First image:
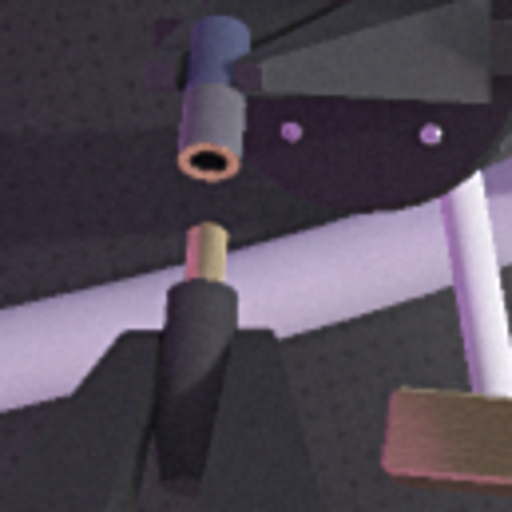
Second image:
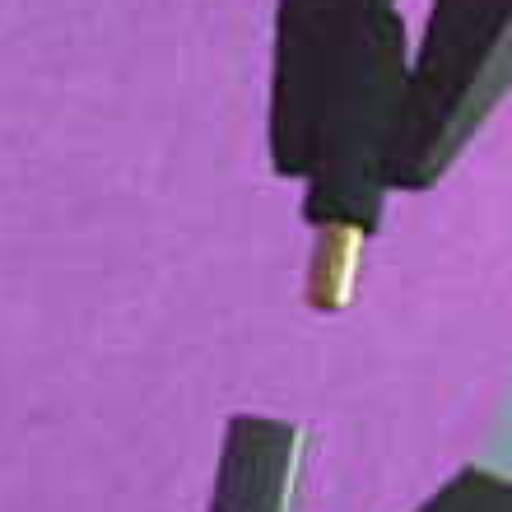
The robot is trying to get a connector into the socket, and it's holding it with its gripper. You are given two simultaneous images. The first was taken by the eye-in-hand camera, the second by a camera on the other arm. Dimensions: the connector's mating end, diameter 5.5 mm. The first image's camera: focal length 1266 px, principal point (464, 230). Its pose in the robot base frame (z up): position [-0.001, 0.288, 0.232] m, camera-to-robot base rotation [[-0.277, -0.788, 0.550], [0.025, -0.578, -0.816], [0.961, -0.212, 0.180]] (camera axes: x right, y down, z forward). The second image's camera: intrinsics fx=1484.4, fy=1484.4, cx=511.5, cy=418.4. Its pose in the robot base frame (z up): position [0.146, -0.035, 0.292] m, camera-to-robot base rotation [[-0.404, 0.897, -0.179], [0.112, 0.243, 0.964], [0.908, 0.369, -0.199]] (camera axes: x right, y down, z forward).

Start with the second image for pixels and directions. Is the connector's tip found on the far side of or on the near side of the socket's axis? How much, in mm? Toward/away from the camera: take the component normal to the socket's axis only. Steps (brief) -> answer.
The second image: leading end at (322, 308), socket at (268, 425)
The first image: leading end at (208, 229), socket at (208, 162)
Let g be the gap along the axis, d the offset away from the second image's camera, and s the offset to the right in the second image
s ≈ 3.5 mm
In the second image it looks 15.5 mm out along the axis: 0.99 g - 0.17 d = 15.5
In the first image it looks 0.9 mm across the axis (right is positive): -0.48 d + 0.88 s = 0.9
Solving: g = 16.4 mm, d = 4.5 mm
=> far side, 4.5 mm

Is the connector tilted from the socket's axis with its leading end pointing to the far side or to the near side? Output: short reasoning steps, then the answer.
Leading end at (322, 308)
30 mm back along its center line: (367, 82)
If it were straight, that would be at (368, 86)
The difference has a component of 3.4 px to the near side
At about 3.13 px/mm, that's 3.4 / 3.13 = 1.1 mm
Its tail end leans asin(1.1 / 30) = 2° that way, so its leading end points to the far side
=> far side

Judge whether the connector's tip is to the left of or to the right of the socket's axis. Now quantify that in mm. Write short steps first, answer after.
Leading end at (322, 308), socket at (268, 425)
Gap along the axis ≈ 16.5 mm
Pushed straight in, it lands at (296, 437)
Its miss has a component of 29.8 px right
Scale that way ≈ 8.42 px/mm
Offset = 29.8 / 8.42 = 3.5 mm
=> right, 3.5 mm

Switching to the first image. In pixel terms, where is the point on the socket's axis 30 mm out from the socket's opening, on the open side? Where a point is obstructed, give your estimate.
(192, 329)

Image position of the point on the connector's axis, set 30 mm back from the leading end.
(192, 421)

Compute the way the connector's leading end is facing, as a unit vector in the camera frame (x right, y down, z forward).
[-0.04, -0.85, 0.53]

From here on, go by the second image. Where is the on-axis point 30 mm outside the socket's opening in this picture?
(317, 188)

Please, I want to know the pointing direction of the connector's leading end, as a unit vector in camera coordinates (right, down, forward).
[-0.17, 0.97, -0.17]

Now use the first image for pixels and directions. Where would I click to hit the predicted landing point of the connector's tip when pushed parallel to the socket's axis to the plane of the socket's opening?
(217, 140)
